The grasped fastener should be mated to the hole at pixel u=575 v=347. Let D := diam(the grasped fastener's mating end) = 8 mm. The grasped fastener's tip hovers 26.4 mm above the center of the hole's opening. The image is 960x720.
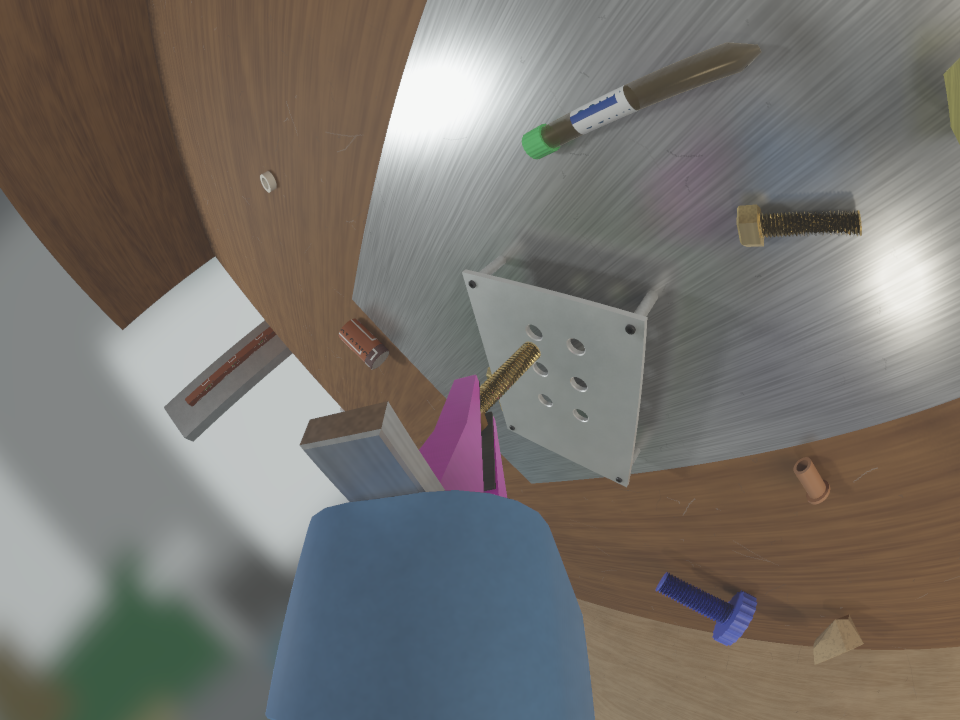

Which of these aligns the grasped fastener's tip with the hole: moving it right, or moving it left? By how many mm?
right, 12.5 mm

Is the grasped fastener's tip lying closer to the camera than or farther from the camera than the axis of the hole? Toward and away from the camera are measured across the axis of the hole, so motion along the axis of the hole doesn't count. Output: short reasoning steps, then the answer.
Tip at (532, 349), hole at (575, 347)
Gap along the axis ≈ 26.4 mm
Pushed straight in, it lands at (568, 309)
Its miss has a component of 23.4 px closer to the camera
Scale that way ≈ 1.52 px/mm
Offset = 23.4 / 1.52 = 15.4 mm
Answer: closer

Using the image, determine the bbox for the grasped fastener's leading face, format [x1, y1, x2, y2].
[524, 341, 541, 357]

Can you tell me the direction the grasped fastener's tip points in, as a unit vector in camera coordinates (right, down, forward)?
[0.66, -0.60, 0.46]

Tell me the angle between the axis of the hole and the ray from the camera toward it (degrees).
52°

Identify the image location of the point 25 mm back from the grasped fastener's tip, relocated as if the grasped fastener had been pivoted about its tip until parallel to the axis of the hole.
(491, 394)
